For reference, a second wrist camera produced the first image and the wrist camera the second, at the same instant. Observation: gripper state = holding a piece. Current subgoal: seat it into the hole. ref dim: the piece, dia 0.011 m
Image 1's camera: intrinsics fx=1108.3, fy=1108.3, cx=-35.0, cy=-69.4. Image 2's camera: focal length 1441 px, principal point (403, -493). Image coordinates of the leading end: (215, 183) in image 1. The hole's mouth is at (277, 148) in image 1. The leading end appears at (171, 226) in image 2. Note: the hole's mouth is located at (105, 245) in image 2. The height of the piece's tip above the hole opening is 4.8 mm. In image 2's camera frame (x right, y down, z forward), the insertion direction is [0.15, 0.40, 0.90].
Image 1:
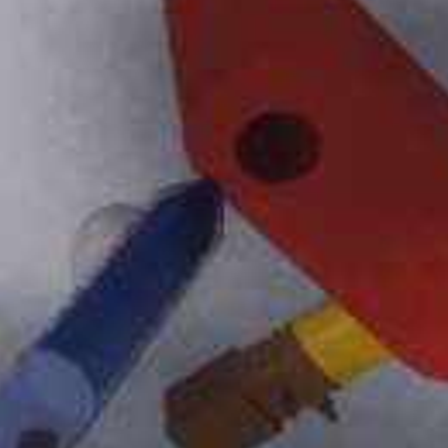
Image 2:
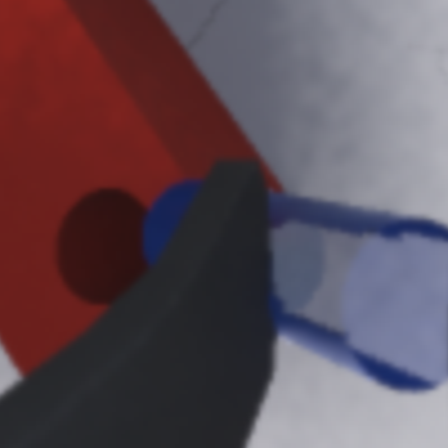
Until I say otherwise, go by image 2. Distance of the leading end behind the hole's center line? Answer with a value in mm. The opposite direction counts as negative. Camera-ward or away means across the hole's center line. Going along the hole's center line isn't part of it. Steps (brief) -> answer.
Image 2: leading end at (171, 226), hole at (105, 245)
Image 1: leading end at (215, 183), hole at (277, 148)
Let g be the gap along the axis, d the offset away from image 2's camera, and s the offset downward in image 2
s ≈ -0.7 mm
In image 2 it looks -7.7 mm out along the axis: 0.33 g + 0.94 d + 0.01 s = -7.7
In image 1 it looks 3.0 mm out along the axis: 0.58 g + 0.04 d - 0.81 s = 3.0
Solving: g = 4.9 mm, d = -9.9 mm
So: -9.9
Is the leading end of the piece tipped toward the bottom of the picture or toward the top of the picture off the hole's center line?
Up
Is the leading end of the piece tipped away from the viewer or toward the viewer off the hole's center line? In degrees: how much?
Away, 29°
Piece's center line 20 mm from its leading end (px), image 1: (152, 264)
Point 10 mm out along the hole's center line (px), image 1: (289, 190)
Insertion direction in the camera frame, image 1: [0.10, -0.40, 0.91]
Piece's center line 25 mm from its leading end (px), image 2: (225, 243)
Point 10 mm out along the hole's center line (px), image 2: (75, 251)
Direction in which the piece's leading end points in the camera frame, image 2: [-0.36, 0.36, 0.86]
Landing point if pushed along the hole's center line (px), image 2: (183, 224)
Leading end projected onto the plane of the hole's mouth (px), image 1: (211, 164)
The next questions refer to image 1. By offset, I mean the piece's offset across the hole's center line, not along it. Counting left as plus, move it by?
-9.9 mm
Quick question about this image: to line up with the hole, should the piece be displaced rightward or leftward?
It should be displaced rightward.
